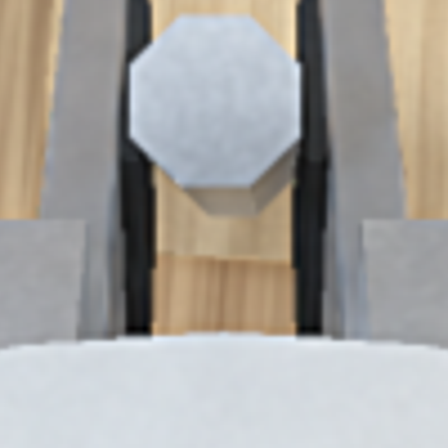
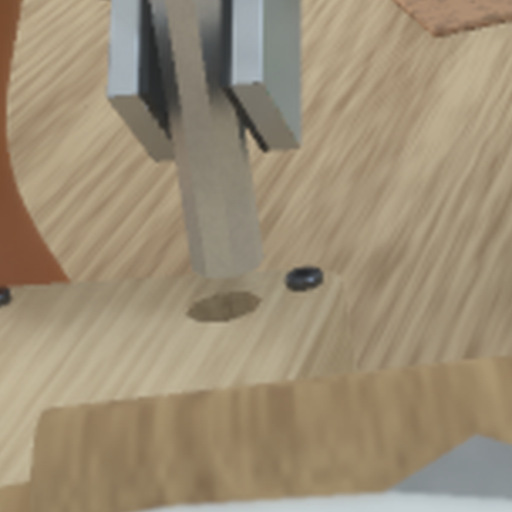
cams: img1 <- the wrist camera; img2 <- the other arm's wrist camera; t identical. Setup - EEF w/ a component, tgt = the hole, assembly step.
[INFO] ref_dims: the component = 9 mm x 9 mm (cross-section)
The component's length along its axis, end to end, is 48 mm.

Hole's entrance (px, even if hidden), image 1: (238, 107)
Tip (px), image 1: (232, 157)
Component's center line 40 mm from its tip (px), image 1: (218, 112)
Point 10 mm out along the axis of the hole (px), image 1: (239, 95)
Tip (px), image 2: (228, 264)
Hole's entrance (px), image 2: (223, 306)
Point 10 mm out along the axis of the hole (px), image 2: (211, 236)
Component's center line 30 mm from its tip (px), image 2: (195, 47)
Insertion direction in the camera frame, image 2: [0.14, 0.95, 0.29]
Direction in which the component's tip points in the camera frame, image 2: [0.12, 0.95, 0.29]
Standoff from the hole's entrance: 4.3 mm
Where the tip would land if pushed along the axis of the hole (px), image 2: (233, 293)
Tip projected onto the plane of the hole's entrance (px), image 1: (232, 160)
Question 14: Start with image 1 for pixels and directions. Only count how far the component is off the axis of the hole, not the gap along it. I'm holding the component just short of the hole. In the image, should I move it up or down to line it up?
up
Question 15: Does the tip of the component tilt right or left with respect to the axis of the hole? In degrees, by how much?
Right, 1°
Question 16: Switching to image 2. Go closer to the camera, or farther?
Closer.
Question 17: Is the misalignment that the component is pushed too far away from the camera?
Yes
